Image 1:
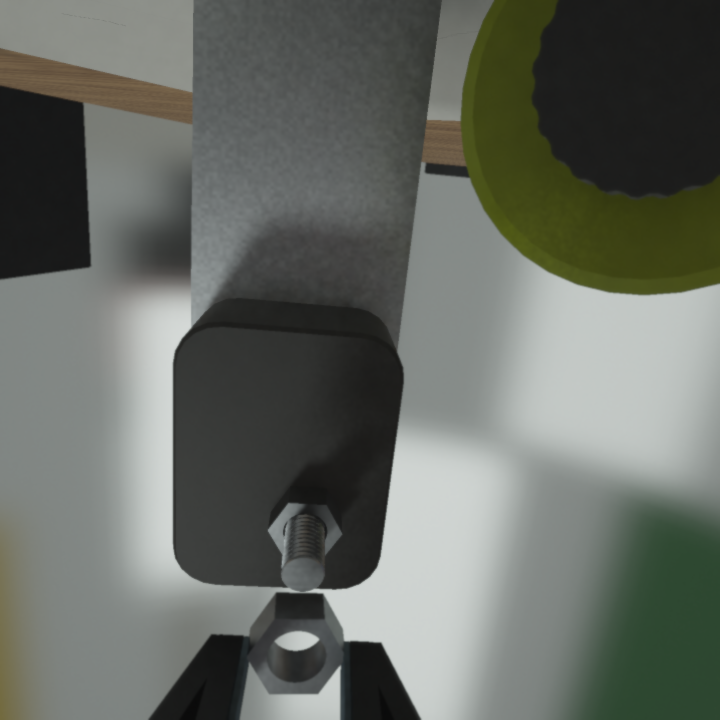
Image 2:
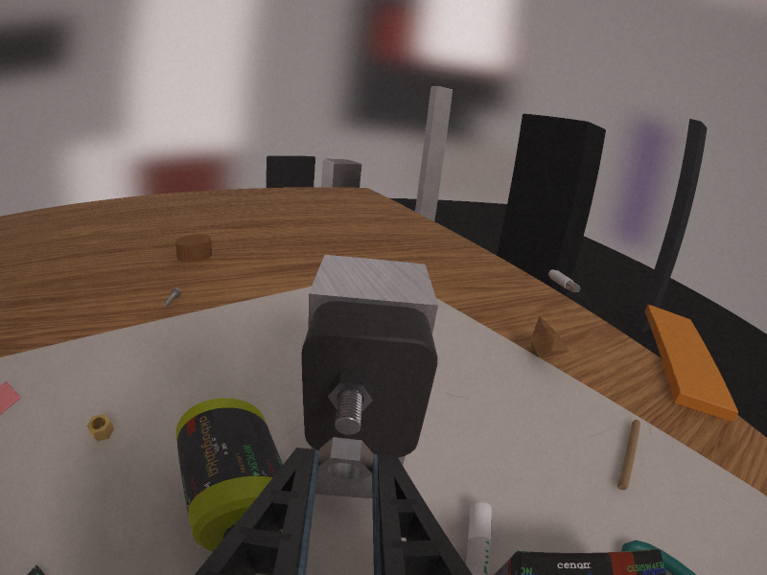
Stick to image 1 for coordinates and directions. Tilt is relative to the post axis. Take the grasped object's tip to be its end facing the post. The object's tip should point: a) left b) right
b
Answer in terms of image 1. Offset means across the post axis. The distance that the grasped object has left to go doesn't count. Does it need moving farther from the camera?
No.
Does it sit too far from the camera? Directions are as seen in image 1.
Yes.
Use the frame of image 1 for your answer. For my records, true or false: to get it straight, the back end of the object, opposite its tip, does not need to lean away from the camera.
False
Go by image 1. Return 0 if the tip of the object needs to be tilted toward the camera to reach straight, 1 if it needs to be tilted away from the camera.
0
